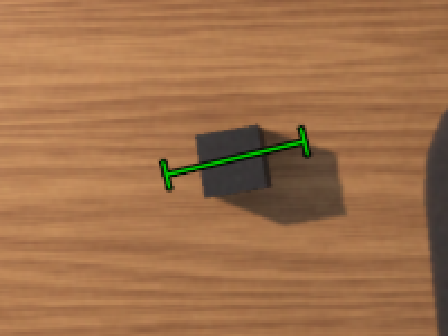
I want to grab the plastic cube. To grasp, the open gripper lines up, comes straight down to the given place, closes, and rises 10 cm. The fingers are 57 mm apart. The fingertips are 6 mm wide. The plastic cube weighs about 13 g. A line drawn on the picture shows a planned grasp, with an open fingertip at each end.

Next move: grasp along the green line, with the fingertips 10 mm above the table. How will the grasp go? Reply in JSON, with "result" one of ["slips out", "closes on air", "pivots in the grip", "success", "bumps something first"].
{"result": "success"}
